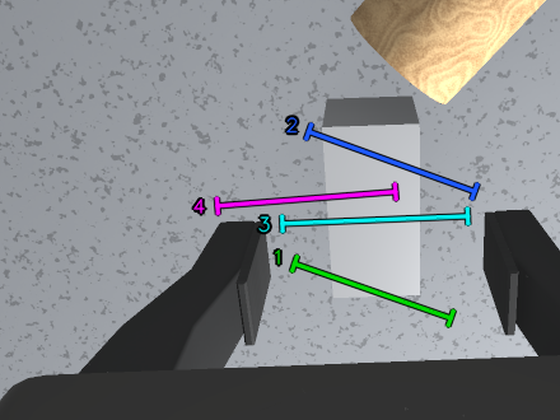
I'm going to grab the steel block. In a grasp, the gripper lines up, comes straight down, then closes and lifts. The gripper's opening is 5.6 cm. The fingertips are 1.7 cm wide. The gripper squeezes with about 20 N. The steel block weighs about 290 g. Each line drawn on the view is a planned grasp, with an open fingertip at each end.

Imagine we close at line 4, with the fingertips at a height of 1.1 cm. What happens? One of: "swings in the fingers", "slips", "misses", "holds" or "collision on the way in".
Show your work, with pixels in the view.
Open fingertips: (217, 205) and (395, 191)
Way in: a finger hits the steel block at (401, 237).
Answer: collision on the way in
